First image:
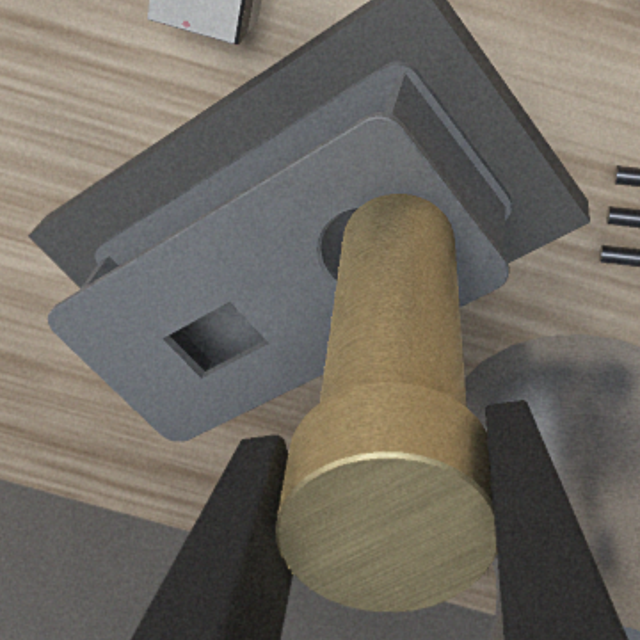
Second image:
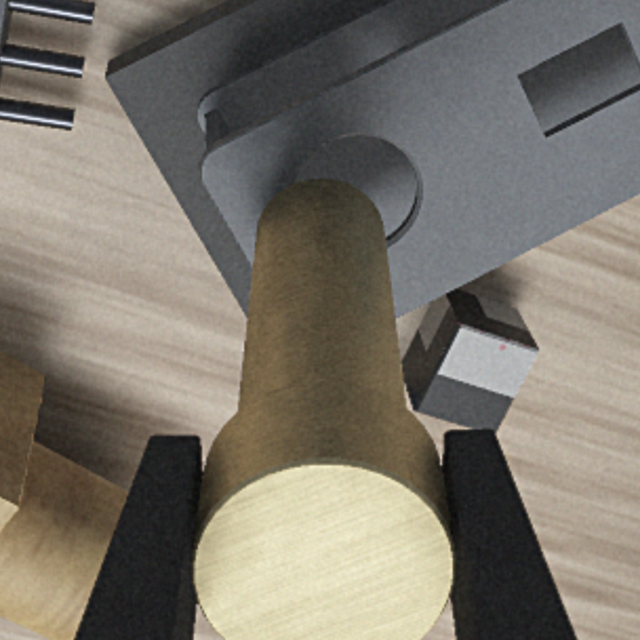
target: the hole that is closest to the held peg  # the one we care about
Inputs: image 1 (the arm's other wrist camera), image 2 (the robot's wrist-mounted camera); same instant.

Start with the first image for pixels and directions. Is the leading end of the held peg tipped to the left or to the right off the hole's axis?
Left
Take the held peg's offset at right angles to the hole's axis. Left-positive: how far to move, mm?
4.5 mm
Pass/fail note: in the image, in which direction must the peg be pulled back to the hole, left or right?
Left
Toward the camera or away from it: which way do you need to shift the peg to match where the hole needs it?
Away
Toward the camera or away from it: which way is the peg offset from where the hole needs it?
Toward
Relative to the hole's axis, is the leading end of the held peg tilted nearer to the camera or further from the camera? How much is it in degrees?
Further, 4°
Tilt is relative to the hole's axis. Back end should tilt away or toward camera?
away
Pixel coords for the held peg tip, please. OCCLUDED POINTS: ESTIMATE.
(399, 238)
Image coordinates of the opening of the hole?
(373, 256)
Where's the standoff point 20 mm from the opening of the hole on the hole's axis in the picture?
(358, 312)
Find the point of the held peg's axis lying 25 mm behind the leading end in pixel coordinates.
(396, 307)
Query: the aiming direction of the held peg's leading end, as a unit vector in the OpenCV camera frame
[-0.01, -0.44, 0.90]
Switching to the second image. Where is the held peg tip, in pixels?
(320, 232)
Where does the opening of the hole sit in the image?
(356, 196)
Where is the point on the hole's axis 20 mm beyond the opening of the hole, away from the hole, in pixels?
(375, 249)
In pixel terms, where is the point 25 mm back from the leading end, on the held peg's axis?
(321, 309)
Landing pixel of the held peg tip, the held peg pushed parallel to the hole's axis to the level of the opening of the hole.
(319, 226)
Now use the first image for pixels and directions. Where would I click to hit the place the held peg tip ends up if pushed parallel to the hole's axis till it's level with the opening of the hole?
(400, 232)
